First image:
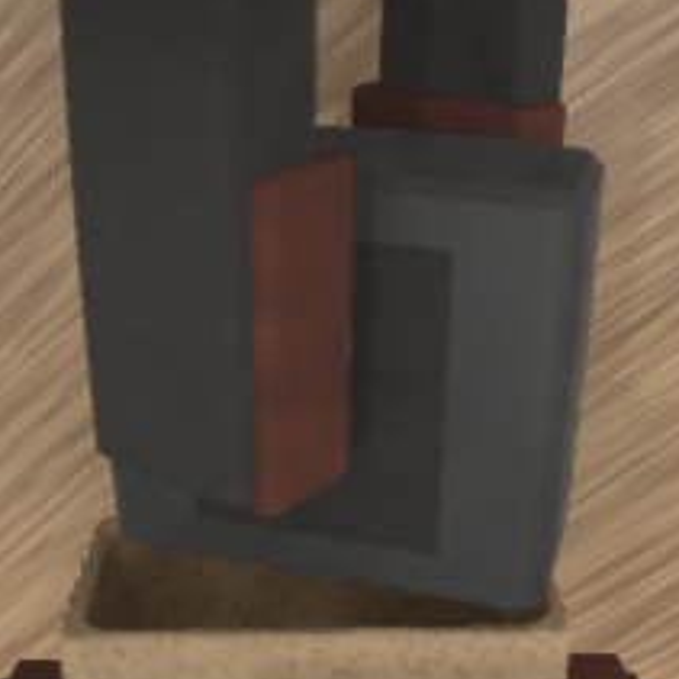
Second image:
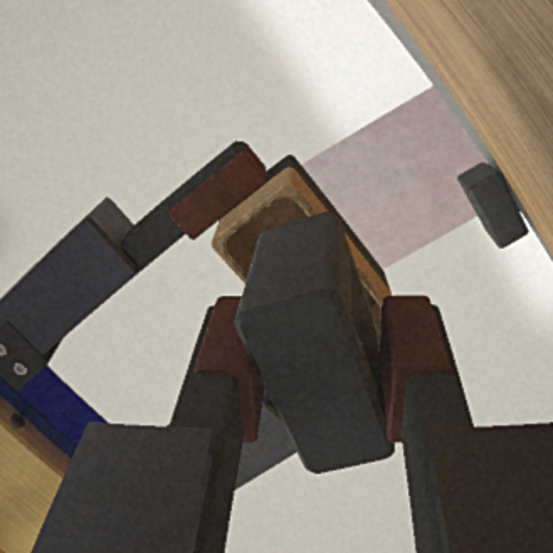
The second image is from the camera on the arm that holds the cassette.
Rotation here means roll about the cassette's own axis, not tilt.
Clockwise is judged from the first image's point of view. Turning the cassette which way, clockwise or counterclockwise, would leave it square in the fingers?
clockwise

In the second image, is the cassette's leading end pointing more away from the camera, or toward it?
away
